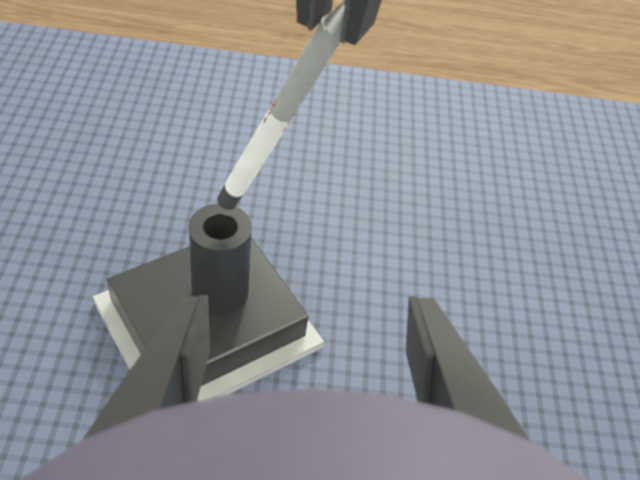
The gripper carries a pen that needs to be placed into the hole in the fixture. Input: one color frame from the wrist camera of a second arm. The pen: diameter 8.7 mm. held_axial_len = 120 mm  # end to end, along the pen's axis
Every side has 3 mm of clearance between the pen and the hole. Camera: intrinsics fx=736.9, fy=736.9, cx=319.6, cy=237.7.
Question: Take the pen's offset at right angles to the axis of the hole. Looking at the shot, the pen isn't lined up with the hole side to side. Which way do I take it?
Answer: Left
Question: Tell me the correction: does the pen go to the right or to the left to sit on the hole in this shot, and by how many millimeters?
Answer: To the left, 2.3 millimeters
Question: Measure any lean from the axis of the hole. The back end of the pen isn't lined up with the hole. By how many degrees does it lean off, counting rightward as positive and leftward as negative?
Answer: +18°
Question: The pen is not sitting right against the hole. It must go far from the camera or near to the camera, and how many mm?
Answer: Near to the camera, by 3.3 mm.
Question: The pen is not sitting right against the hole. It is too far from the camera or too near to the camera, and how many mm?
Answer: Too far from the camera, by 3.3 mm.
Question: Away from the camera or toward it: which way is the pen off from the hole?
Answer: away
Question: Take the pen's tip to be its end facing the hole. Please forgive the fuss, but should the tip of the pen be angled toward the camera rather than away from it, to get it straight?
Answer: Yes
